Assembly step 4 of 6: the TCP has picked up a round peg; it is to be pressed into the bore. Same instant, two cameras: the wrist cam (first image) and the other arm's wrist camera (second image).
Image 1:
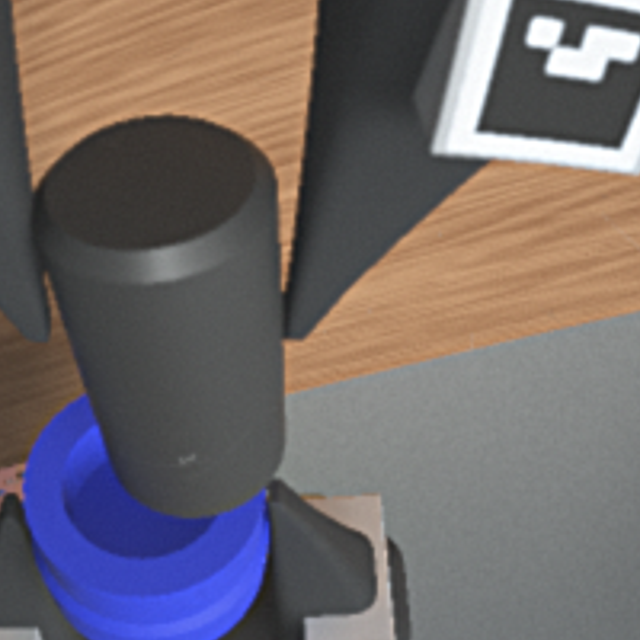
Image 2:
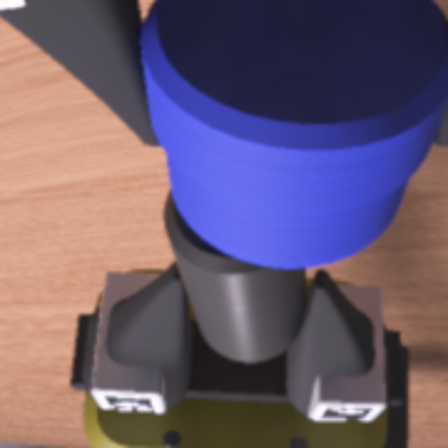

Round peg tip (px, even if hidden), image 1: (197, 446)
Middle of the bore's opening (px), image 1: (143, 481)
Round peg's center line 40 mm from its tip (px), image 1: (160, 235)
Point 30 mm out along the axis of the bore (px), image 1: (126, 369)
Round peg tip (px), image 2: (233, 202)
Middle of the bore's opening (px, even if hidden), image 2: (287, 165)
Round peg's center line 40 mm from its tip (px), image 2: (249, 299)
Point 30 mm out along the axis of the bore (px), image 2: (277, 265)
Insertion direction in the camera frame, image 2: [0.08, -0.49, -0.87]
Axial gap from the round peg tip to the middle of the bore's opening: 1.04 cm
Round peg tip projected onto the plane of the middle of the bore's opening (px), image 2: (233, 163)
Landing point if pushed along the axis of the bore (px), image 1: (198, 480)
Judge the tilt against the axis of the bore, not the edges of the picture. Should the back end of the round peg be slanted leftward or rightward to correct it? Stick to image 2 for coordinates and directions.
It should be slanted leftward.
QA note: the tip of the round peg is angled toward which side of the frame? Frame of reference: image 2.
Left
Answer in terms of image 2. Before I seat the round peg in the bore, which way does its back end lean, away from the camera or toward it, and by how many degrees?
Away from the camera, by 4 degrees.
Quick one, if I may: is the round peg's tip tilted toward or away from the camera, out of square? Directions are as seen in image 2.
Toward
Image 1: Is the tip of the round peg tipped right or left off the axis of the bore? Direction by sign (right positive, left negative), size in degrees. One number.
4
